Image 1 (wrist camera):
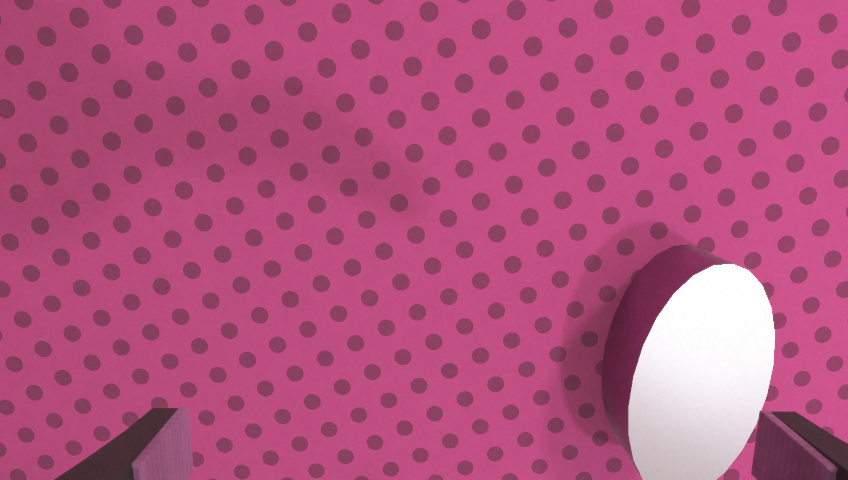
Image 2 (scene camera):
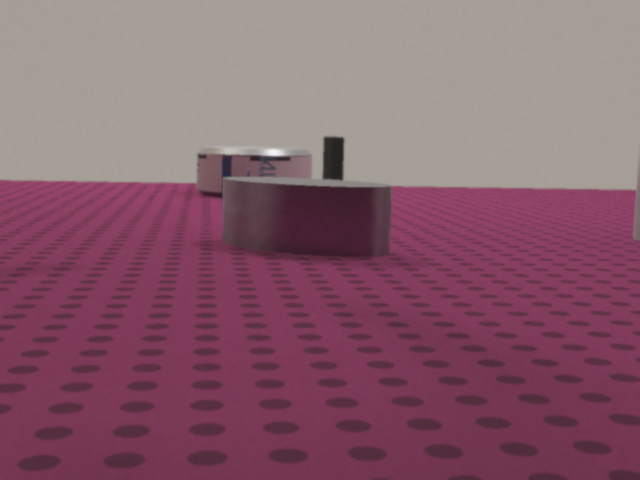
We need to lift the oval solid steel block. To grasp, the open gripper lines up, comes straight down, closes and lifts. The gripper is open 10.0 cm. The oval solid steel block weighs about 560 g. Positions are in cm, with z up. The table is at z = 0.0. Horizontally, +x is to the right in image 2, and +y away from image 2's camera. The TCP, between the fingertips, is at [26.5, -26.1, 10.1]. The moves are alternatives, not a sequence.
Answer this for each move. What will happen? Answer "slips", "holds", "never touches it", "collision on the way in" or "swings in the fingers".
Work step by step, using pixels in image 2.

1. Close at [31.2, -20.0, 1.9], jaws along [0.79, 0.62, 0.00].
Open fingertips: [192, 208] and [384, 200]
Their height above the table: 1.9 cm
Way in: clear.
The fingers overlap it by 0.9 cm from their tips.
Width at the pads: 4.6 cm
Once gripped, the pads press on it about 10° from head-on.
Weight: about 560 g
Center of mass: [303, 214], 0.1 cm horizontally from the middle of where it's gripped
The pads can hold that.
Answer: holds

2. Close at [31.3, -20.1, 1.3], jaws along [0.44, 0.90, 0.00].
Open fingertips: [237, 228] and [348, 208]
Their height above the table: 1.3 cm
Way in: clear.
The fingers overlap it by 1.5 cm from their tips.
Width at the pads: 4.2 cm
Once gripped, the pads press on it head-on.
Weight: about 560 g
Center of mass: [303, 214], 0.0 cm horizontally from the middle of where it's gripped
The pads can hold that.
Answer: holds

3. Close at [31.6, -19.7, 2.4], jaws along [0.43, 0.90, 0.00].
Open fingertips: [247, 199] and [354, 185]
Their height above the table: 2.4 cm
Way in: clear.
The fingers overlap it by 0.4 cm from their tips.
Width at the pads: 4.2 cm
Once gripped, the pads press on it head-on.
Weight: about 560 g
Center of mass: [303, 214], 0.1 cm horizontally from the middle of where it's gripped
The pads can hold that.
Answer: holds

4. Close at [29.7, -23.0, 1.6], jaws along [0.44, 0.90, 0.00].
Open fingertips: [179, 230] and [313, 208]
Their height above the table: 1.6 cm
Way in: a finger hits the oval solid steel block at [326, 181].
Answer: collision on the way in

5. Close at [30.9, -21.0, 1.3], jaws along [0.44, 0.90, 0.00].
Open fingertips: [223, 229] and [339, 209]
Their height above the table: 1.3 cm
Way in: clear.
The fingers overlap it by 1.4 cm from their tips.
Width at the pads: 4.2 cm
Once gripped, the pads press on it head-on.
Weight: about 560 g
Center of mass: [303, 214], 0.0 cm horizontally from the middle of where it's gripped
The pads can hold that.
Answer: holds

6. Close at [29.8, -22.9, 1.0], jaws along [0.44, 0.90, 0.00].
Open fingertips: [183, 246] and [314, 220]
Their height above the table: 1.0 cm
Way in: a finger hits the oval solid steel block at [328, 180].
Answer: collision on the way in

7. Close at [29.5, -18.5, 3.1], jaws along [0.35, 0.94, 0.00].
Open fingertips: [204, 177] and [301, 168]
Their height above the table: 3.1 cm
Way in: clear.
Between the pads: nothing. They close 0.3 cm short of it.
Answer: never touches it

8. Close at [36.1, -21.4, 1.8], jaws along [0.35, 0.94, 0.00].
Open fingertips: [383, 221] and [444, 201]
Their height above the table: 1.8 cm
Way in: clear.
Between the pads: nothing. They close 0.4 cm to the side of it.
Answer: never touches it
